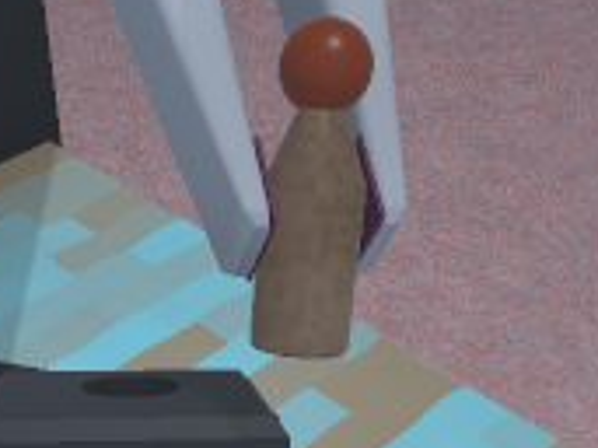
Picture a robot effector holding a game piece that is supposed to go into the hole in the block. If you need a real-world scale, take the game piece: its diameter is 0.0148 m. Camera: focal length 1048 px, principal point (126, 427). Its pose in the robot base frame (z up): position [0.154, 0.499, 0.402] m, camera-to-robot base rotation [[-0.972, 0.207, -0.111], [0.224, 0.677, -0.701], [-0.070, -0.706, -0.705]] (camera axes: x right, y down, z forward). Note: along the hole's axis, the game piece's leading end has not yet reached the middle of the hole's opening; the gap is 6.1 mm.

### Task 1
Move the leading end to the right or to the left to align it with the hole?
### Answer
left

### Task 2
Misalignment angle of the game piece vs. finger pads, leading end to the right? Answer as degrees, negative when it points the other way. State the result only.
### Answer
-3

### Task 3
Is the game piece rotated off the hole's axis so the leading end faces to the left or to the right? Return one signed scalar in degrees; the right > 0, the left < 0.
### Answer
-4

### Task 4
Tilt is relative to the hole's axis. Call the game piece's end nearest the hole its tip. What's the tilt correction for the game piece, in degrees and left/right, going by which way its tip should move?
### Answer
4° right

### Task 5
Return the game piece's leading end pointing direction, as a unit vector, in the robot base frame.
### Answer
[0.22, 0.45, -0.87]

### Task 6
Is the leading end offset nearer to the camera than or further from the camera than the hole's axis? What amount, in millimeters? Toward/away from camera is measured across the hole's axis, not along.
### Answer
Hard to tell from this view: probably between 6.0 mm nearer and 4.0 mm further. A closer look or another angle would help.

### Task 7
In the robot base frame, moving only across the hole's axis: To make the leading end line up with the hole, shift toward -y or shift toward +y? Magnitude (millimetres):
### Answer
7.9 mm -y

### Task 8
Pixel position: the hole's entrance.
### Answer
(130, 386)

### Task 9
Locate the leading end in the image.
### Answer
(298, 348)

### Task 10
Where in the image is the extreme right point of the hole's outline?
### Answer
(180, 386)

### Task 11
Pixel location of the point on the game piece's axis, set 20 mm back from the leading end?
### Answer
(311, 213)

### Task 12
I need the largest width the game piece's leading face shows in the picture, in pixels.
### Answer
93

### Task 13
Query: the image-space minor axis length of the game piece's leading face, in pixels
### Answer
17

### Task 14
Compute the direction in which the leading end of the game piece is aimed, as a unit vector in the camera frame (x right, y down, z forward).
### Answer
[-0.05, 0.96, 0.27]

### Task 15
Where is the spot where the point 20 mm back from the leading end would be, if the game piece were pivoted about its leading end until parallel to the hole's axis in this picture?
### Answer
(302, 213)

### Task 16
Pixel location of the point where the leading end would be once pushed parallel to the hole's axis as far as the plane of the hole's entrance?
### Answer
(297, 388)
